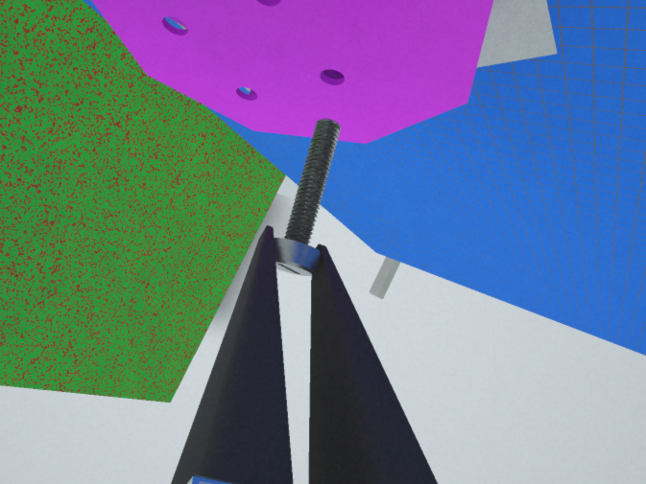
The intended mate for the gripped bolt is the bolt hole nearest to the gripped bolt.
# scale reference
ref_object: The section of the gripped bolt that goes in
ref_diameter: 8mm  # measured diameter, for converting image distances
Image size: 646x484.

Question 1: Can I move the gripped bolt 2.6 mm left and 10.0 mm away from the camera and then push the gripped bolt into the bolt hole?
No. Tilt the gripped bolt's rear end 2.6 deg towards the camera, pivoting on its tip. Then make that move, and guide it straight in.
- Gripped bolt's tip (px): (328, 124)
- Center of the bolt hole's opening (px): (332, 77)
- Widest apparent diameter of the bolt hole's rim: 25 px
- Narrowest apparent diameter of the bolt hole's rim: 15 px
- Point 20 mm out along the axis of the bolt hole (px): (319, 129)
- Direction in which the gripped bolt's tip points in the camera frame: [0.27, -0.94, 0.21]
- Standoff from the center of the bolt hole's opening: 23.1 mm
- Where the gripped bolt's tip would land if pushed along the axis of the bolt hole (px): (344, 61)
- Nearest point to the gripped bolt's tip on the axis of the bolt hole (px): (317, 137)
